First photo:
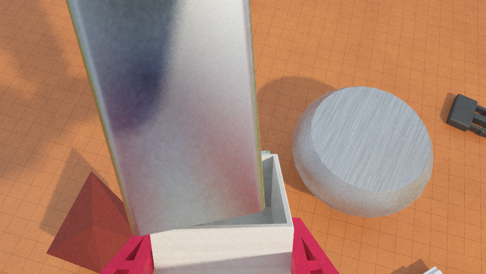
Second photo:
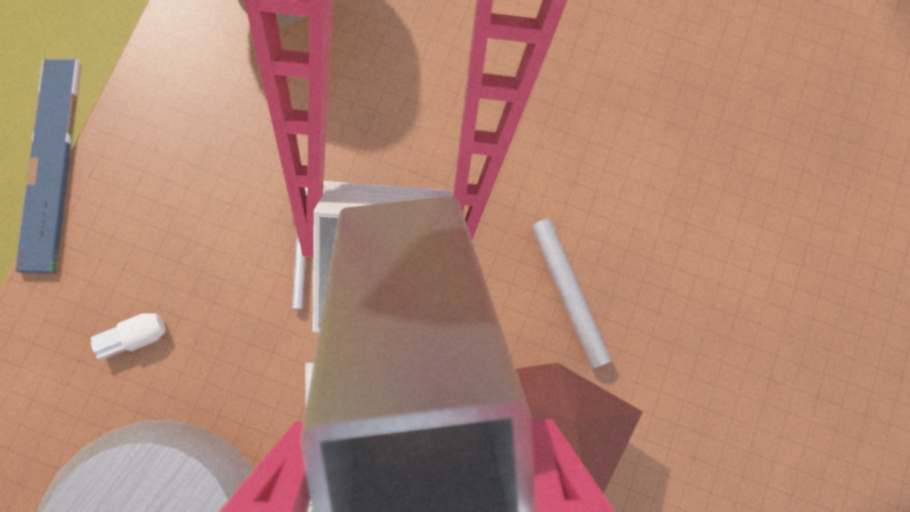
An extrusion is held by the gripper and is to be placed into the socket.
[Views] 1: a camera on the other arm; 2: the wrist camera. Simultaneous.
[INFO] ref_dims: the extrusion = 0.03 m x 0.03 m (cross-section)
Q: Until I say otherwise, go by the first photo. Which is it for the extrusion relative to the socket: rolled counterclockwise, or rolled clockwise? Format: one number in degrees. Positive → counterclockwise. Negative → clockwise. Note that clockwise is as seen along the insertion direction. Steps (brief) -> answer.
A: Across its tip, its midline runs from (133, 196) to (252, 173)
Matched to the socket, that would run from (134, 190) to (254, 179)
So it's rolled about 9° counterclockwise
So: 9
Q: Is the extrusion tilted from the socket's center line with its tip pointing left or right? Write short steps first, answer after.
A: Tip at (194, 184)
30 mm back along its center line: (174, 71)
If it were straight, that would be at (187, 70)
The difference has a component of 12.8 px left
At about 4.7 px/mm, that's 12.8 / 4.7 = 2.7 mm
Its back end leans asin(2.7 / 30) = 5° that way, so its tip points right
So: right
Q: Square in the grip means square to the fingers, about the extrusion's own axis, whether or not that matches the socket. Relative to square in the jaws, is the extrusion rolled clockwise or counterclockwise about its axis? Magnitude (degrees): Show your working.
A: Across its tip, its midline runs from (133, 196) to (252, 173)
Square in the fingers, that would run from (133, 193) to (253, 176)
So it's rolled about 4° counterclockwise
So: counterclockwise, 4 degrees
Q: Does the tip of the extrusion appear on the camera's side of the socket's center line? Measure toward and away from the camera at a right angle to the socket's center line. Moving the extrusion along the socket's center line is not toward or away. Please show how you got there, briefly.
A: The first photo: tip at (194, 184), socket at (222, 186)
The second photo: tip at (404, 258), socket at (378, 277)
Let g be the gap along the axis, d the offset away from the first photo's camera, and s the offset to the right in the first photo
s ≈ -7.4 mm
In the first photo it looks 0.6 mm out along the axis: 0.81 g + 0.58 d + 0.02 s = 0.6
In the second photo it looks -6.3 mm out along the axis: 0.39 g + 0.9 d + 0.22 s = -6.3
Solving: g = 6.7 mm, d = -8.1 mm
So: yes
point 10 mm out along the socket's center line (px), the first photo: (221, 155)
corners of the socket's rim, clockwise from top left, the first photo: (171, 157), (273, 155), (287, 223), (156, 226)
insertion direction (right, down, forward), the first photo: [-0.01, 0.88, 0.48]
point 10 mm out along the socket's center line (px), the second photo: (375, 292)
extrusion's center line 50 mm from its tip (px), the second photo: (412, 348)
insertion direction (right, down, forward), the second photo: [0.00, -0.35, 0.94]
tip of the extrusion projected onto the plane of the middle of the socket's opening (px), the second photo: (406, 248)
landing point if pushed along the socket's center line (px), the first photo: (195, 207)
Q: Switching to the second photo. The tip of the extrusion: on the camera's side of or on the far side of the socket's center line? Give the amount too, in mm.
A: camera's side, 9.6 mm
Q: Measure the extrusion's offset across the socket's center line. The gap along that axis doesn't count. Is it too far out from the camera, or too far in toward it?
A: Too far in toward the camera, 9.6 mm.
